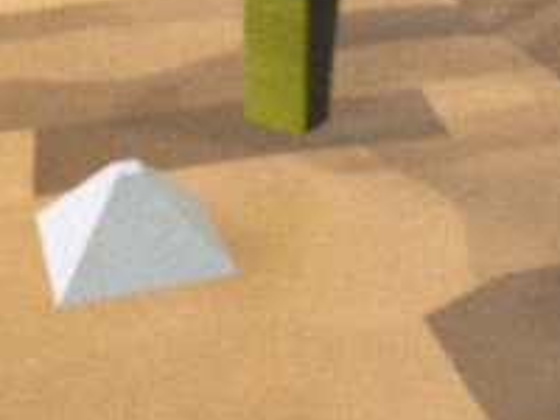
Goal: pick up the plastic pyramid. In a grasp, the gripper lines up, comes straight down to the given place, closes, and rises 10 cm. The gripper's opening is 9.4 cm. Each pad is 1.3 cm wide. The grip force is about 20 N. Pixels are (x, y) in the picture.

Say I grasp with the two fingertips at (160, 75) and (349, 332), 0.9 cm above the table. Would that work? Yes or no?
No
